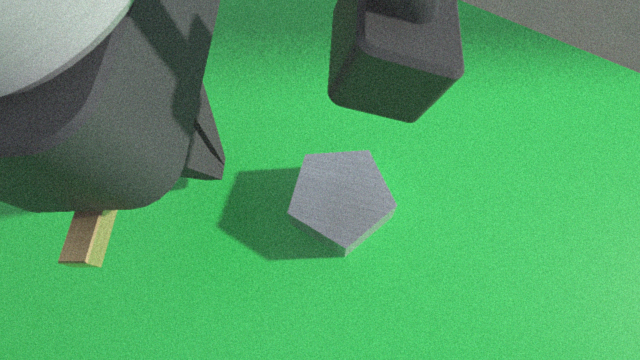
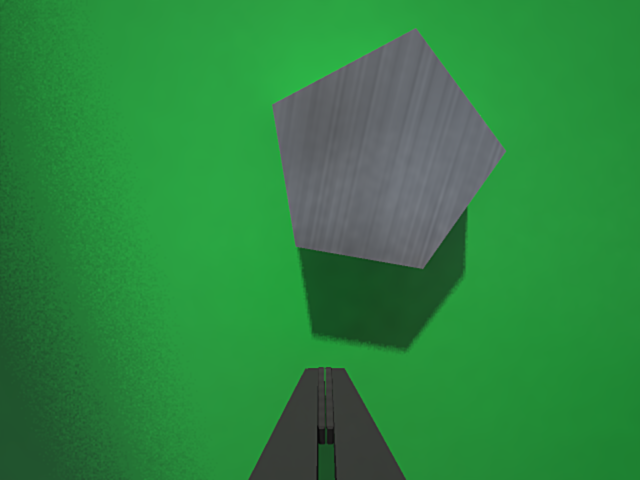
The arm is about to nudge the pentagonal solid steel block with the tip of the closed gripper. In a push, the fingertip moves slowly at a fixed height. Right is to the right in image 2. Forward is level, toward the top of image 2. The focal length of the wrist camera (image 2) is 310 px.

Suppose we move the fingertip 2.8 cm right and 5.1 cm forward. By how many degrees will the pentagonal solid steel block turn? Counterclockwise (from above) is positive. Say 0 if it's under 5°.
33
